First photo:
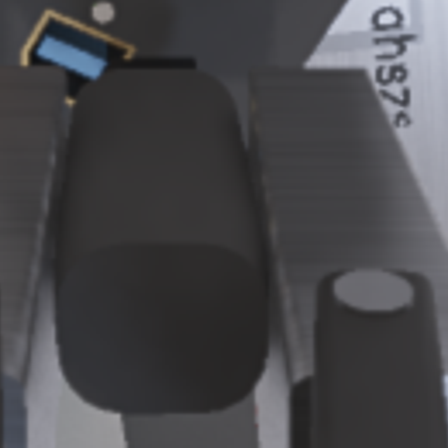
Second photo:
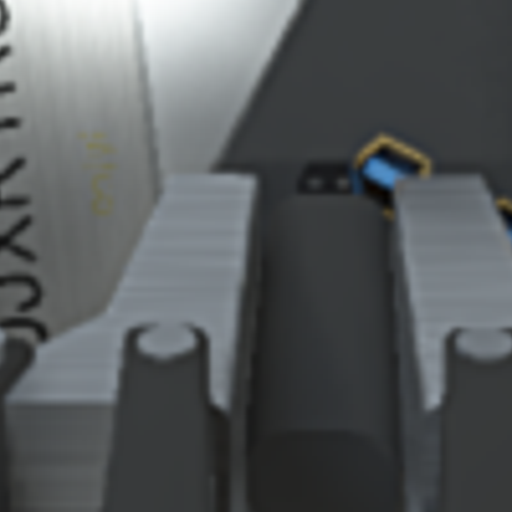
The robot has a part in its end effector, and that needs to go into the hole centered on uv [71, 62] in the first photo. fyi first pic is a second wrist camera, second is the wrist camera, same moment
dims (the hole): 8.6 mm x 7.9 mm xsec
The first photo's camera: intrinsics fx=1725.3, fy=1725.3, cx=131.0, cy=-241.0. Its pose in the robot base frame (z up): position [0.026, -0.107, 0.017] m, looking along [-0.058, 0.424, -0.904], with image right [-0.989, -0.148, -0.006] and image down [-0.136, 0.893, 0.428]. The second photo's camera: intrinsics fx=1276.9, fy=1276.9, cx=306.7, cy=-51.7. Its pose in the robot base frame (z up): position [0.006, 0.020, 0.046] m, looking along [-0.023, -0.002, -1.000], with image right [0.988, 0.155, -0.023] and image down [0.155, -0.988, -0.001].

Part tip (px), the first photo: (152, 94)
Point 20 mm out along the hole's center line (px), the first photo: (62, 198)
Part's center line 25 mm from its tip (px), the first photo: (156, 186)
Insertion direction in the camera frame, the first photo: [0.01, -0.43, 0.90]
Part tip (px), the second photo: (329, 184)
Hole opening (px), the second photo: (389, 177)
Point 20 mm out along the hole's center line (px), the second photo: (397, 208)
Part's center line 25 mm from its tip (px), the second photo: (326, 302)
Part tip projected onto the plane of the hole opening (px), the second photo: (329, 177)
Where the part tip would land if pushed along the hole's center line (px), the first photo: (152, 62)

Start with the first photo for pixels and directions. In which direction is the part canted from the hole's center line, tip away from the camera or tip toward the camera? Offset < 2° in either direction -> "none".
Away

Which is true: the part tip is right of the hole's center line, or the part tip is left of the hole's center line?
Right

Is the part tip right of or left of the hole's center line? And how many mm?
7.8 mm right

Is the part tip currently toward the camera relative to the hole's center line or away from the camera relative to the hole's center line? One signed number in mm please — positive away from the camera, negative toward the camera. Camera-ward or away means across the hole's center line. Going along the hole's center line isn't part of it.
-0.3

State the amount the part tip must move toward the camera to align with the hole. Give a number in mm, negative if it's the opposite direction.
-0.3

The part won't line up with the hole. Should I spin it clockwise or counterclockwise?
Spin it 28° clockwise.

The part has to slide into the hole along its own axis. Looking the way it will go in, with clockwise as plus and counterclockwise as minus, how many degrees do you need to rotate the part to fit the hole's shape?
+28°

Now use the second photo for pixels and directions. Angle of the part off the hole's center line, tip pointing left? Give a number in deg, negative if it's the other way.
0

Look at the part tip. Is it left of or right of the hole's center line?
Left
